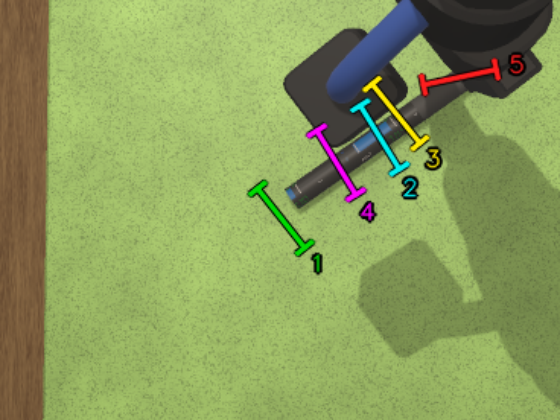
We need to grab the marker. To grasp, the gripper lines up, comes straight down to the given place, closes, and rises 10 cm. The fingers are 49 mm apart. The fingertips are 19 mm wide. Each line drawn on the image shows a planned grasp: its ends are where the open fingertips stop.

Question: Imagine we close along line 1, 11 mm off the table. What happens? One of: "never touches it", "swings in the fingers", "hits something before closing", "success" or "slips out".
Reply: never touches it
